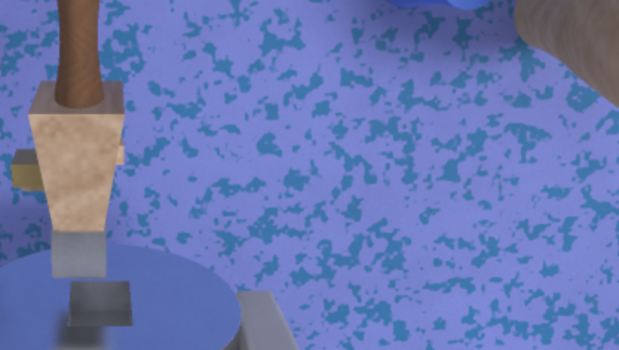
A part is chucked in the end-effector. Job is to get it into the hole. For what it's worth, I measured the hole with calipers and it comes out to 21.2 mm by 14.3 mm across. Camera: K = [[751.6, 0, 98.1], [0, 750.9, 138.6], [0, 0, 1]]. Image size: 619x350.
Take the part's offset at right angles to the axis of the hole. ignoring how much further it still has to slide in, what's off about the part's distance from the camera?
it's too far
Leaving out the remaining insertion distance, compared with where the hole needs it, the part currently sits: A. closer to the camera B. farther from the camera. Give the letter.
B
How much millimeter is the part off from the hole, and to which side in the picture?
4.5 mm to the left
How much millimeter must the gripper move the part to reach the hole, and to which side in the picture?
4.5 mm to the right
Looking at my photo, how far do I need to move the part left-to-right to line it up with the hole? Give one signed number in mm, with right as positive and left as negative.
+4.5 mm
